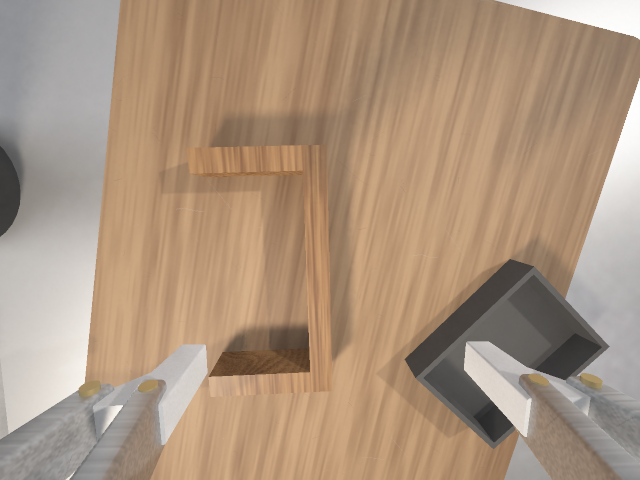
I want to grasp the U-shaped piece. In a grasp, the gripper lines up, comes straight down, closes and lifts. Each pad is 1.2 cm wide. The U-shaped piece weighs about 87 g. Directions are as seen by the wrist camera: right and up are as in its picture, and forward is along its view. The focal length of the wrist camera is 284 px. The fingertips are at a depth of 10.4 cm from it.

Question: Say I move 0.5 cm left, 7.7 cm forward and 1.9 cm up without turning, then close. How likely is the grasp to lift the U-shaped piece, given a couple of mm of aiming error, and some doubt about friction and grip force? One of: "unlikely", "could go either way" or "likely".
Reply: unlikely
